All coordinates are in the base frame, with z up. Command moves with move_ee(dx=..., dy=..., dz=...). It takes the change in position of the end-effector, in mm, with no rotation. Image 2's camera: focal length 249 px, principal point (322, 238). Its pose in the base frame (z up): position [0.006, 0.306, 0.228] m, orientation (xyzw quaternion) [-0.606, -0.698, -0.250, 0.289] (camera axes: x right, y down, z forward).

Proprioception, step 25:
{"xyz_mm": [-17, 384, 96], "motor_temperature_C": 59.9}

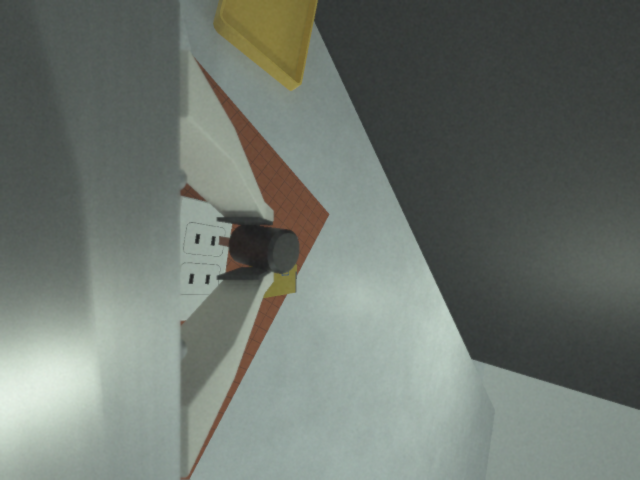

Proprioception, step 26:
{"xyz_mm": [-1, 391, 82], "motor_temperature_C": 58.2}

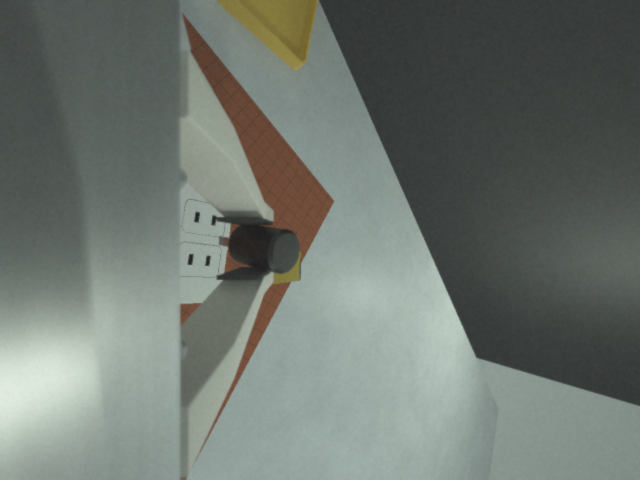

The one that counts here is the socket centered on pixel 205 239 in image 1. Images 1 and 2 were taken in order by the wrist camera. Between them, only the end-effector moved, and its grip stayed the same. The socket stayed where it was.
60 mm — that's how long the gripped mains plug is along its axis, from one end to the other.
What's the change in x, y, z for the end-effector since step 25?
[16, 7, -14]
